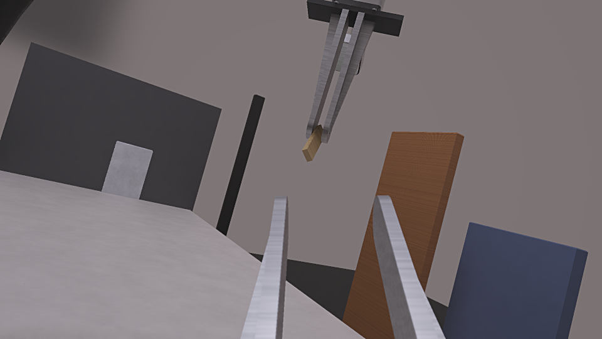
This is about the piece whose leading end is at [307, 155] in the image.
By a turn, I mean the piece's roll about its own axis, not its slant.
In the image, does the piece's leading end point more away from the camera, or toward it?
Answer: Toward

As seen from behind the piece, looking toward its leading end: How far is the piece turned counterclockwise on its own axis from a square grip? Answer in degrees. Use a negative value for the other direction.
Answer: -32
